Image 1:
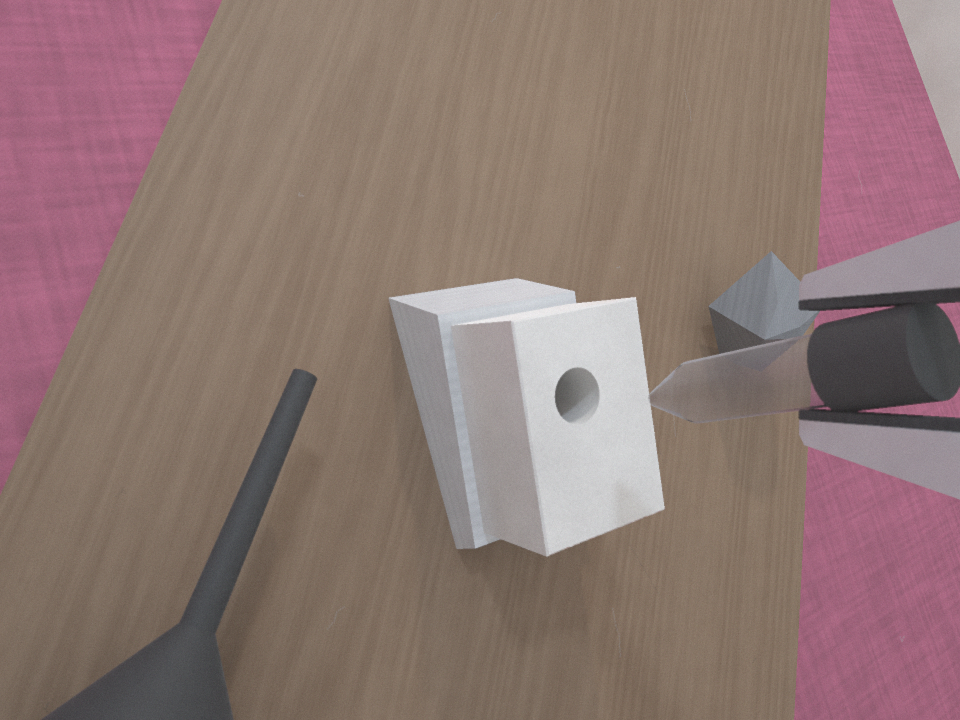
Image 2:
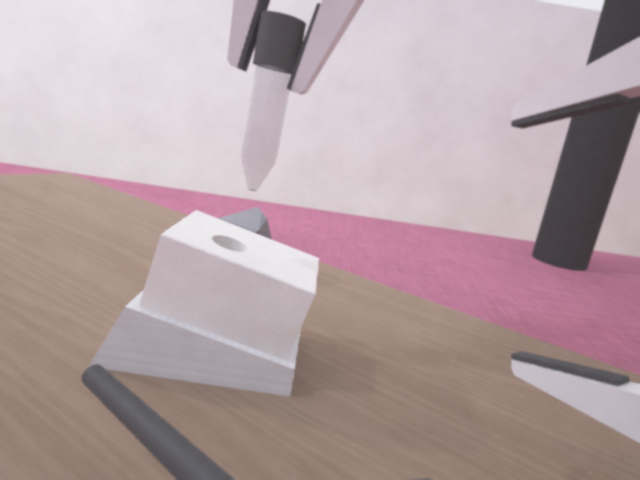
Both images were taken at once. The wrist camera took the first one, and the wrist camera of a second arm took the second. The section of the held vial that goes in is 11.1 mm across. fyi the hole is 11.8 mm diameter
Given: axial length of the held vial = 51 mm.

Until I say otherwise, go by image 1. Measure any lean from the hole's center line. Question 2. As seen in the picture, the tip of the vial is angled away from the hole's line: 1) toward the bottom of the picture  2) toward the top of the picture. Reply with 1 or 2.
1

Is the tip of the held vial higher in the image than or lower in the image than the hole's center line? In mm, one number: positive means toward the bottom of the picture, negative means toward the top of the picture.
0

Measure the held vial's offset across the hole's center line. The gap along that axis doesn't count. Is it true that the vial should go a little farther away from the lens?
No

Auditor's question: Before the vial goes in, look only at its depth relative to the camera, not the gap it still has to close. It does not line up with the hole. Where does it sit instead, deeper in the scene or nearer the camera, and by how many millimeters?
Deeper in the scene, 4 mm
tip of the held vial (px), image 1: [653, 399]
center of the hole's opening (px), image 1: [577, 395]
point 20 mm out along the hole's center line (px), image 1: [646, 400]
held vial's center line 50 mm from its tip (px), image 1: [928, 351]
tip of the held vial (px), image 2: [252, 190]
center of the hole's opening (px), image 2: [229, 243]
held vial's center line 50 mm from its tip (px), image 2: [283, 22]
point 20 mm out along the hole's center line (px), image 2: [250, 185]
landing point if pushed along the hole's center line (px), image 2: [233, 240]
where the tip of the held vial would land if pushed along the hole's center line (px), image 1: [591, 395]
